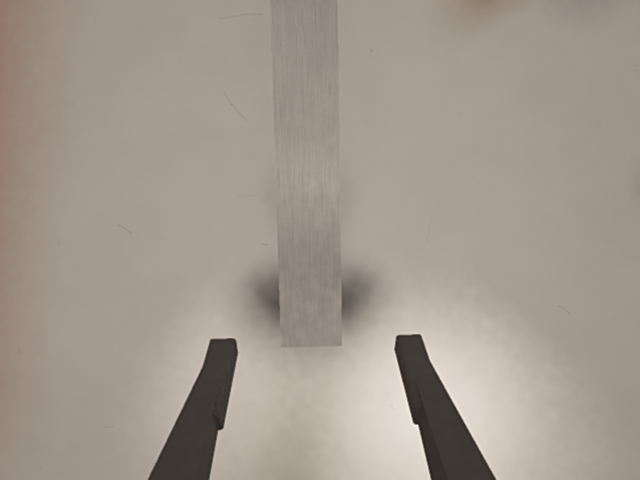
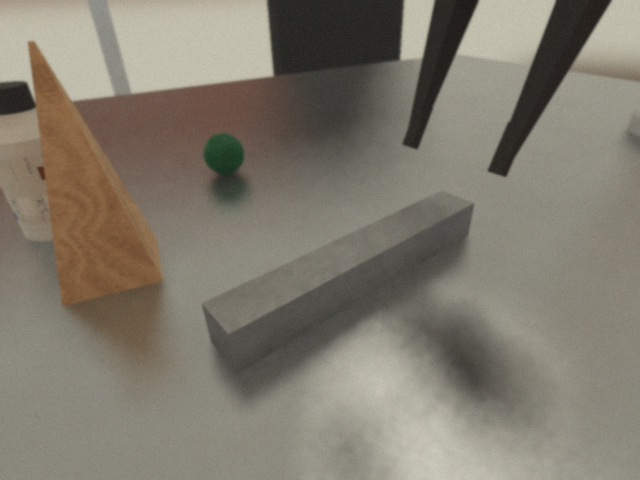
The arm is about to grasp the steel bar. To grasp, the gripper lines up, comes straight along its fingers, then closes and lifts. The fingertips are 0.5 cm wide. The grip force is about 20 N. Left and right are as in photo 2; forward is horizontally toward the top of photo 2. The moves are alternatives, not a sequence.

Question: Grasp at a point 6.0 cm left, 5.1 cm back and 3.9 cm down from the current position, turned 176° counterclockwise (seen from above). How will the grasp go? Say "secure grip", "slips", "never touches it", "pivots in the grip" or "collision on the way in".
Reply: secure grip

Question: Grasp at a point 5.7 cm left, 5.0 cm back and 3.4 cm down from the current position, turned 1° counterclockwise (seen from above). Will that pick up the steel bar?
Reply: Yes.

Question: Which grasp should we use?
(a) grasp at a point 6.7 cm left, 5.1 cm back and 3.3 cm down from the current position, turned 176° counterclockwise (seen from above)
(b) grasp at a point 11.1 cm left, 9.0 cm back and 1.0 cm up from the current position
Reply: (a)

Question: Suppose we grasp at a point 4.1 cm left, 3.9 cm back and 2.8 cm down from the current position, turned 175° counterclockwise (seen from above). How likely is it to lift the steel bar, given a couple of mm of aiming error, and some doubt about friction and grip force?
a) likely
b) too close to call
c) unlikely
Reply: b

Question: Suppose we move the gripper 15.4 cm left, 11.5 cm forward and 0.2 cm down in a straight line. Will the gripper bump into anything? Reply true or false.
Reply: false

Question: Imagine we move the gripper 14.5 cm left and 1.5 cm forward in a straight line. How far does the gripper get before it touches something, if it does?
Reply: All the way

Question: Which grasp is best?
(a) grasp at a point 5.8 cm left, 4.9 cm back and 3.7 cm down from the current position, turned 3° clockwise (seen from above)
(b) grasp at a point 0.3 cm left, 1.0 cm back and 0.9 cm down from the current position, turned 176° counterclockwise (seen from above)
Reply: (a)

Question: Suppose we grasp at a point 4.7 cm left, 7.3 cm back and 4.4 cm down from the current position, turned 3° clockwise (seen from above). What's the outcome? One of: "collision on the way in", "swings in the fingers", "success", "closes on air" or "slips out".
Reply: collision on the way in
